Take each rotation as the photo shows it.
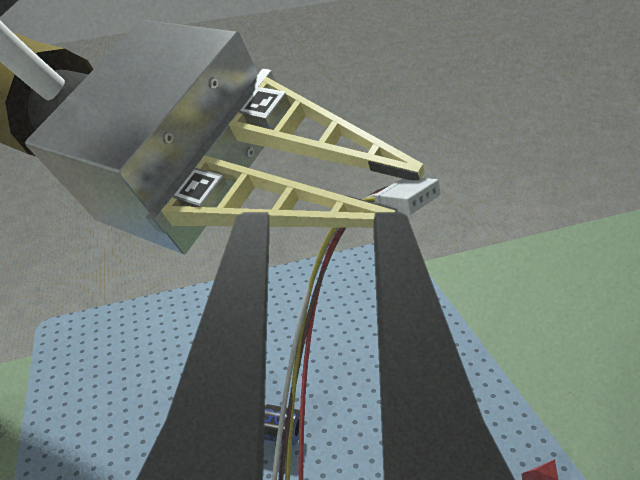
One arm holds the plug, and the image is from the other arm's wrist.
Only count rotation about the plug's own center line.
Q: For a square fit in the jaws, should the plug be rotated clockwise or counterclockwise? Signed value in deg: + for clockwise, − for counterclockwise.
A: -26
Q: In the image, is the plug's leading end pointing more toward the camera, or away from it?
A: Toward
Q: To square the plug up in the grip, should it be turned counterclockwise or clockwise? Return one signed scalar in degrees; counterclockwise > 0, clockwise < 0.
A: 26
